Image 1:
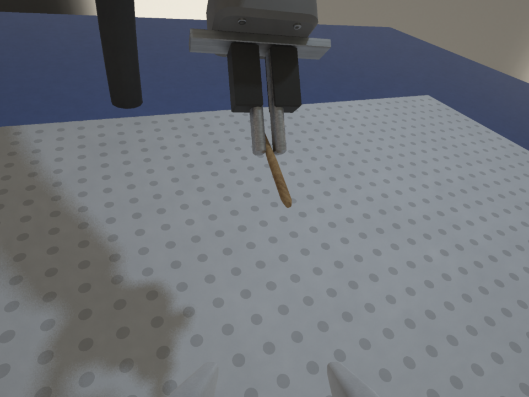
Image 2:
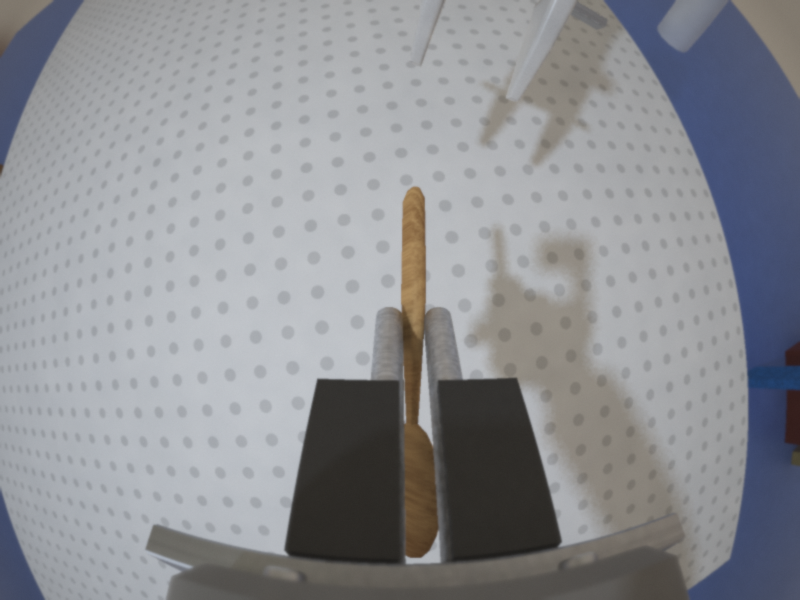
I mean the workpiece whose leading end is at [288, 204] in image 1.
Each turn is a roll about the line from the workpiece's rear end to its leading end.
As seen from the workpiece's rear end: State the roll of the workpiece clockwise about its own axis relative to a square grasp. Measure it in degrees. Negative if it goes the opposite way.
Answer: 30.9
